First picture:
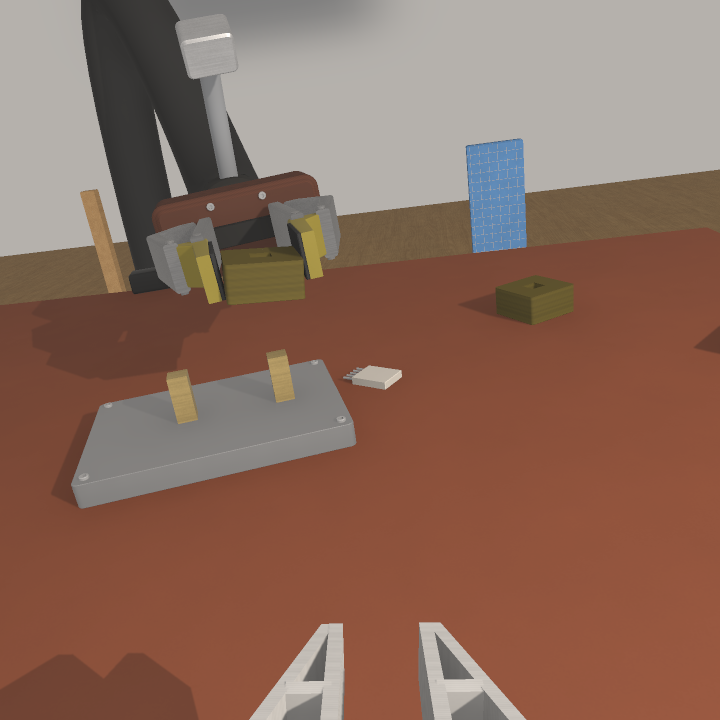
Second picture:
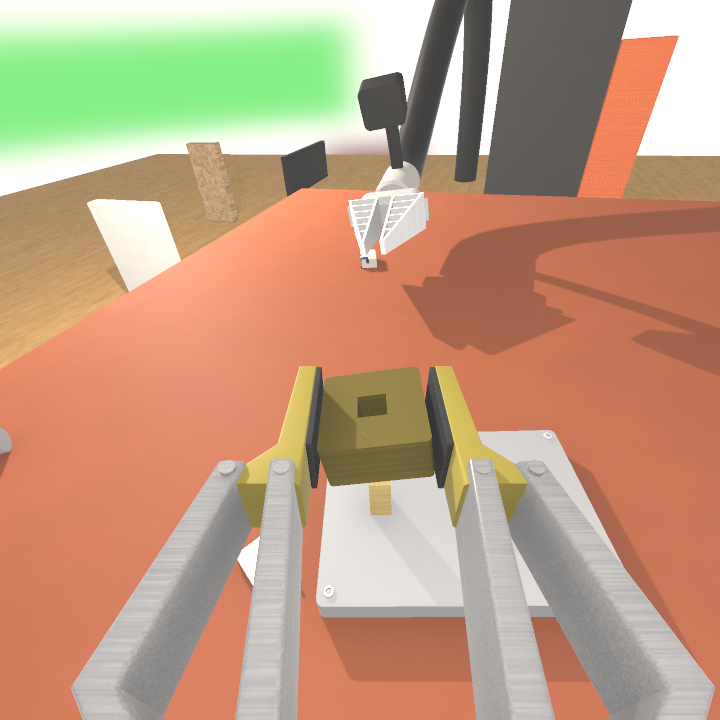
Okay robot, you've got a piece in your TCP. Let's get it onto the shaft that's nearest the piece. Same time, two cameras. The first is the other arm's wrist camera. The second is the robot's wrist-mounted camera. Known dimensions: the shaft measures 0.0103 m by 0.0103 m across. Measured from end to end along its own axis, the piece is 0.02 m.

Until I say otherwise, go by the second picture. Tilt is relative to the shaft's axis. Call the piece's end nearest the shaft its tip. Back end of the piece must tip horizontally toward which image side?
Right

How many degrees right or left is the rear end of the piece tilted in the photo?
7° left.

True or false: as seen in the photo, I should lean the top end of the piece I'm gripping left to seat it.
False

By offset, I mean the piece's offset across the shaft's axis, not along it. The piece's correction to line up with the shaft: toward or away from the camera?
Away
